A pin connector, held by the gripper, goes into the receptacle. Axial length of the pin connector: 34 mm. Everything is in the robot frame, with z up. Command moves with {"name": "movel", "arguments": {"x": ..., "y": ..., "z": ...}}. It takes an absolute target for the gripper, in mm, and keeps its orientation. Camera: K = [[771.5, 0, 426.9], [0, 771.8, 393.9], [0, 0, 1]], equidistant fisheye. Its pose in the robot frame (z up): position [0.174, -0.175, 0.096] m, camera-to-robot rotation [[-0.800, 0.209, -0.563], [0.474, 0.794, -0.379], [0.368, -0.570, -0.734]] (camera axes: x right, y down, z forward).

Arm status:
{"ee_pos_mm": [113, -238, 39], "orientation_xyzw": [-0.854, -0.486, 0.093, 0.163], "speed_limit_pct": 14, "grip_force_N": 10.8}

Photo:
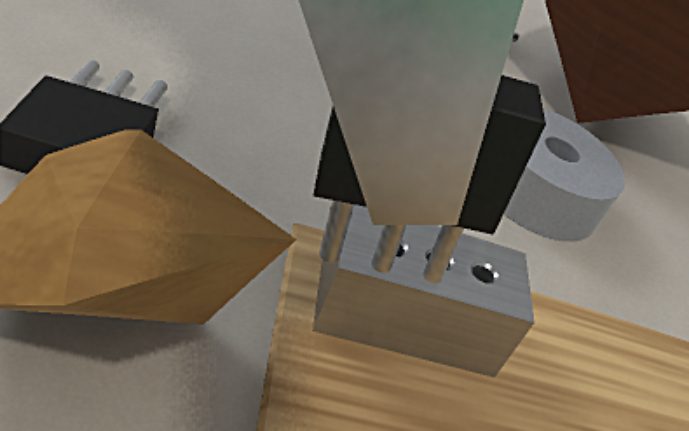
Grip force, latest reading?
10.8 N
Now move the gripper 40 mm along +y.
{"name": "movel", "arguments": {"x": 113, "y": -198, "z": 39}}
